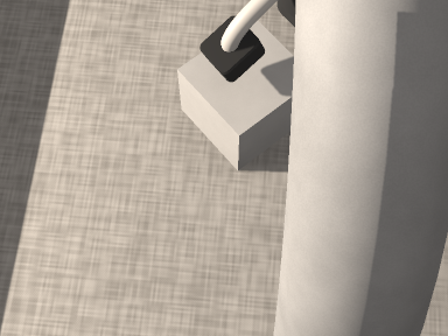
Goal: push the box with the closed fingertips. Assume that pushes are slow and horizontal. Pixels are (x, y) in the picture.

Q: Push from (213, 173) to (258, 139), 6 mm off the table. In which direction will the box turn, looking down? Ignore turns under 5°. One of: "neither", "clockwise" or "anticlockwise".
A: anticlockwise
